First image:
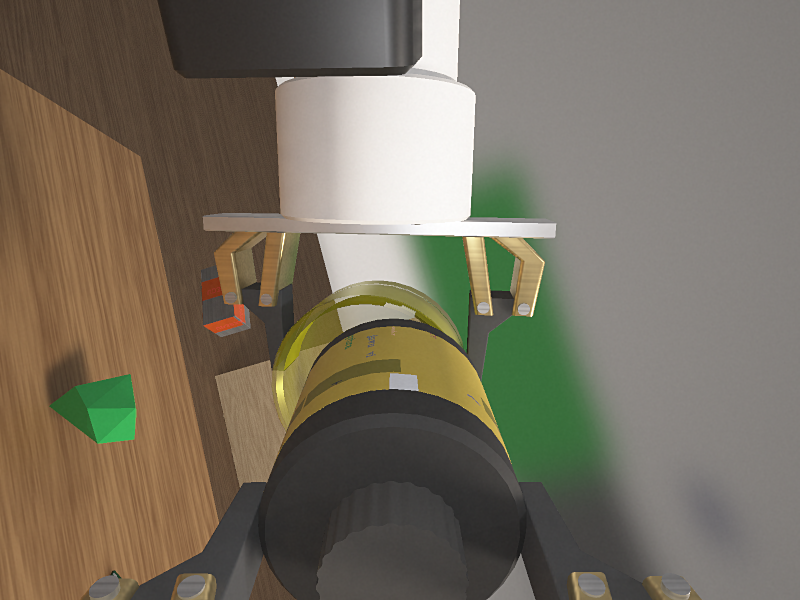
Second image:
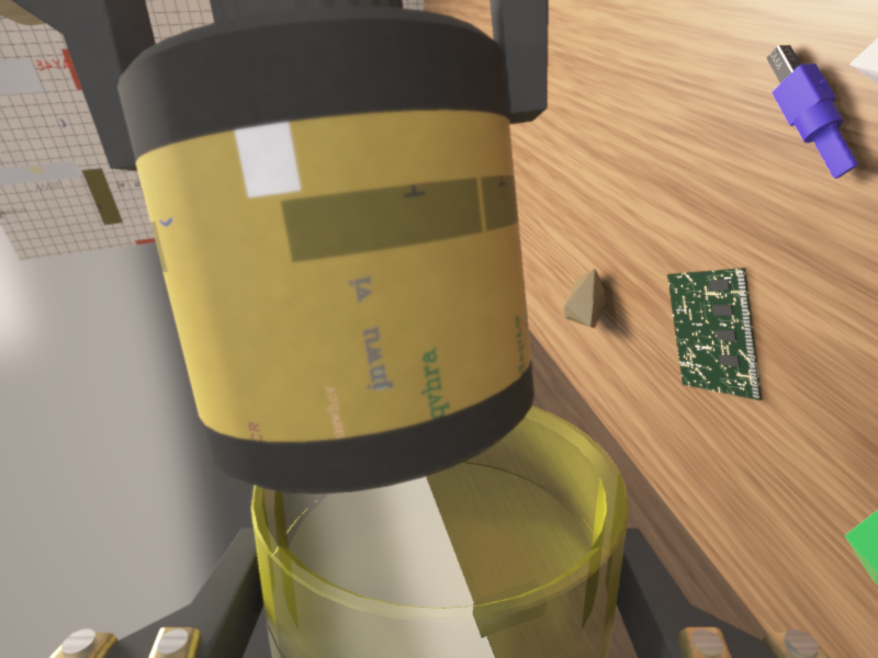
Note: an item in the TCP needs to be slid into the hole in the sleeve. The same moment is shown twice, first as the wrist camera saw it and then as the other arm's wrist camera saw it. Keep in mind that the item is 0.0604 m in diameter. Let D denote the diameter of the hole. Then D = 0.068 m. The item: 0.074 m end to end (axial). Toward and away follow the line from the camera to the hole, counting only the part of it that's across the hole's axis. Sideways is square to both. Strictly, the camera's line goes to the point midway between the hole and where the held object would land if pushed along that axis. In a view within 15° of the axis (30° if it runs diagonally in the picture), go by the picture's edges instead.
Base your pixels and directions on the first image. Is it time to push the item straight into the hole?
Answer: No. Swing the item's rear end 8.7 degrees left and 2.4 degrees towards the camera, pivoting on its leading end. Shift the item 9.7 mm left and 8.8 mm away from the camera. Then slide it straight in.
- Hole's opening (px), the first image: (367, 392)
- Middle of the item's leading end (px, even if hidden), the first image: (393, 398)
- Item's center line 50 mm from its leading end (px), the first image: (392, 501)
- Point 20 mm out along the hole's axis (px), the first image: (356, 416)
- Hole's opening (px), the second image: (440, 467)
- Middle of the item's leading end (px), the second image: (377, 413)
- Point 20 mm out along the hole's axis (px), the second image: (440, 381)
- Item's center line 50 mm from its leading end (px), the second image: (332, 144)
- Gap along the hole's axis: 15.6 mm
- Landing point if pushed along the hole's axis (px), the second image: (380, 482)
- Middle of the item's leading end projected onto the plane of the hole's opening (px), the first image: (398, 381)
